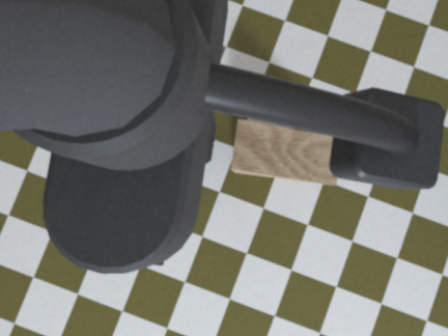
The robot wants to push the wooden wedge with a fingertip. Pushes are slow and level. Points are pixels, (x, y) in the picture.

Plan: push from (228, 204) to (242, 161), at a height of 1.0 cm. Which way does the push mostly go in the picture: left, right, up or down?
up

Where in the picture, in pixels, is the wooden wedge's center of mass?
(274, 152)

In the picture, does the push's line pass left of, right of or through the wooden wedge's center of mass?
Left of it

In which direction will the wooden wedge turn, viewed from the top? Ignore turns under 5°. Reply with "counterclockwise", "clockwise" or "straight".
clockwise
